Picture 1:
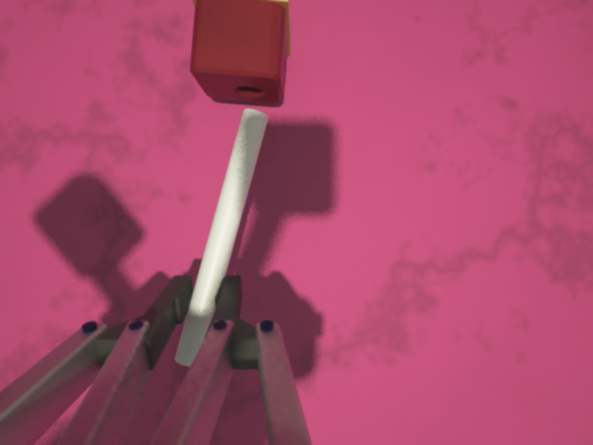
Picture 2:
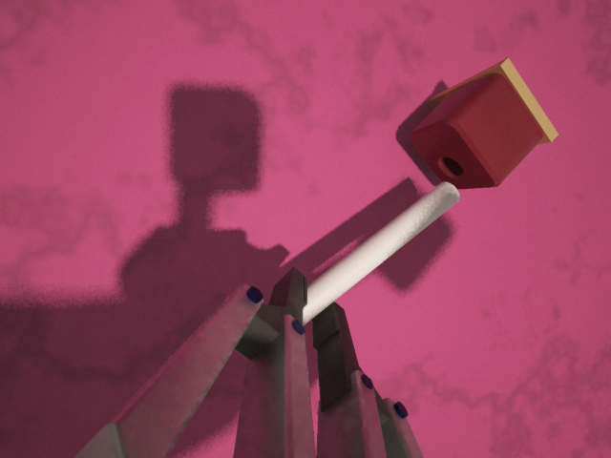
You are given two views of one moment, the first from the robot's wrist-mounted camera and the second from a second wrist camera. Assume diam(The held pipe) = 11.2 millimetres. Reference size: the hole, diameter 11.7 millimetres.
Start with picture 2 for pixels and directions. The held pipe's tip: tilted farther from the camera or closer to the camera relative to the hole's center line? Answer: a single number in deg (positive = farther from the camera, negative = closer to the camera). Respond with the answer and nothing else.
8
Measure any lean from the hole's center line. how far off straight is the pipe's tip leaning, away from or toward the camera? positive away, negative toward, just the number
+8°
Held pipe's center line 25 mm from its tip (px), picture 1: (241,168)
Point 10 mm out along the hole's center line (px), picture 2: (436,182)
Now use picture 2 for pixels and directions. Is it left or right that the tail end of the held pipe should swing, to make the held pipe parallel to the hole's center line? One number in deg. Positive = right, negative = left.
7
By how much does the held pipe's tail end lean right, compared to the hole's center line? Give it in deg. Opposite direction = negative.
-7
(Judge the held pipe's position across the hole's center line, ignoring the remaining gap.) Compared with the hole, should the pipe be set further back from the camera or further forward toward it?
Further back
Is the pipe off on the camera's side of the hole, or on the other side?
the camera's side
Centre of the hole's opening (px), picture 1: (249,92)
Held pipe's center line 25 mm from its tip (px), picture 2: (409,223)
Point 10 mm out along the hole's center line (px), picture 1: (248,113)
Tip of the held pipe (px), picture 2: (449,192)
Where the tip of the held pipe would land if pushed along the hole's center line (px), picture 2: (466,174)
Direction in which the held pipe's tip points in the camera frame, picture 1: [0.25, -0.96, 0.08]
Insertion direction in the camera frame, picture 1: [0.08, -1.00, 0.01]
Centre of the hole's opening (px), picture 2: (450,168)
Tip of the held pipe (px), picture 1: (255,114)
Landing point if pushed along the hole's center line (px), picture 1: (258,87)
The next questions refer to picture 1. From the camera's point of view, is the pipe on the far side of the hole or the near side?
The near side
